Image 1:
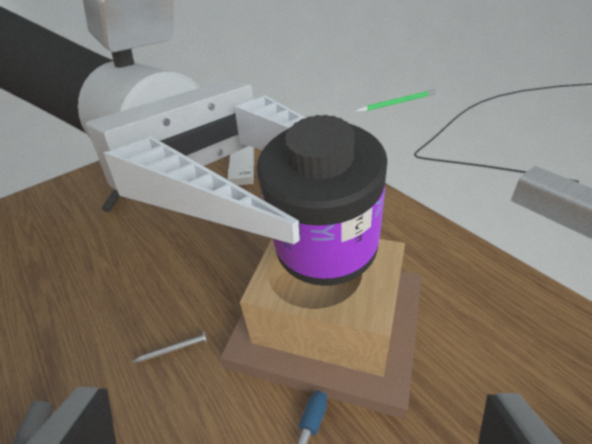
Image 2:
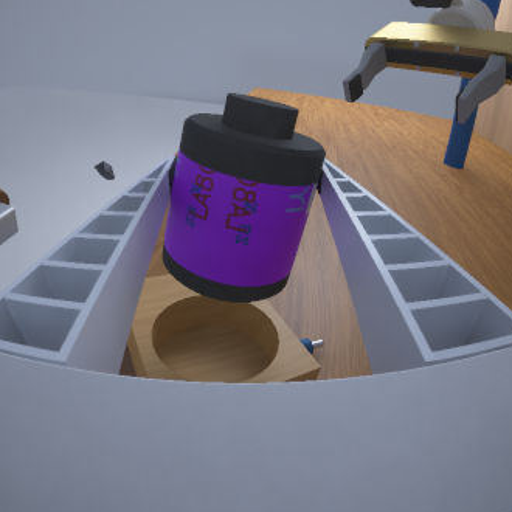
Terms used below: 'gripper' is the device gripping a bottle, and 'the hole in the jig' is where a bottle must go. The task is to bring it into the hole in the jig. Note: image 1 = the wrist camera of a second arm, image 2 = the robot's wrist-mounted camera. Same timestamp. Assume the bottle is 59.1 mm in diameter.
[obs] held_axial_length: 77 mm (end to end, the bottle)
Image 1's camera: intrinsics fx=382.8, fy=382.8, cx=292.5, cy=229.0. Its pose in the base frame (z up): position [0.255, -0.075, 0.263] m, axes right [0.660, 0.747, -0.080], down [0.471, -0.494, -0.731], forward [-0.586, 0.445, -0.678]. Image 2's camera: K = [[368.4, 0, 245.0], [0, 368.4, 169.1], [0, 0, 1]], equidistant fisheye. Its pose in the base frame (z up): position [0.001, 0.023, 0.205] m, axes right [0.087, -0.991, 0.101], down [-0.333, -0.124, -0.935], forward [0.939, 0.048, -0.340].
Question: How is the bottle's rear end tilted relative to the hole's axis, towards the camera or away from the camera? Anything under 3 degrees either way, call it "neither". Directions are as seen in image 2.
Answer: Away
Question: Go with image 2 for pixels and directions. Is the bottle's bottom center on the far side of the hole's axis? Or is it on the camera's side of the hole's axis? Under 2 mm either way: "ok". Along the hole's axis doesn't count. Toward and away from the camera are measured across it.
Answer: Far side
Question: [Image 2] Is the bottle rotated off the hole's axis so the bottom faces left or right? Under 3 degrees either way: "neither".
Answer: Left
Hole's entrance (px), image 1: (314, 269)
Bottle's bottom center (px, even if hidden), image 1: (326, 243)
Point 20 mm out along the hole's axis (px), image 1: (313, 248)
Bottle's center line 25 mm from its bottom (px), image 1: (324, 215)
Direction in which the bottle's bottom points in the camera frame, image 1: [0.11, 0.63, 0.77]
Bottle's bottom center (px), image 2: (225, 266)
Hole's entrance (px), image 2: (215, 334)
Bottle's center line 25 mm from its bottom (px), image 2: (236, 218)
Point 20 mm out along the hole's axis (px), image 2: (217, 304)
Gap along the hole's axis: 3.34 cm
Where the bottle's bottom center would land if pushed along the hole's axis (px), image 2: (220, 318)
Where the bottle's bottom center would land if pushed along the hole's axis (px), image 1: (327, 280)
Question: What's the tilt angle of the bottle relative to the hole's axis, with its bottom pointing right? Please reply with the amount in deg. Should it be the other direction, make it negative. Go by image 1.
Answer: 1.4
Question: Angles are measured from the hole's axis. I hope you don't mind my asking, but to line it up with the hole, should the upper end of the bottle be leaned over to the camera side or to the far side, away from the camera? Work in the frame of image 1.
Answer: Far side
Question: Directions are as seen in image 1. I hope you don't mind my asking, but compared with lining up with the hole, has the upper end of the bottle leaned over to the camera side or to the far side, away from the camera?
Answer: Camera side
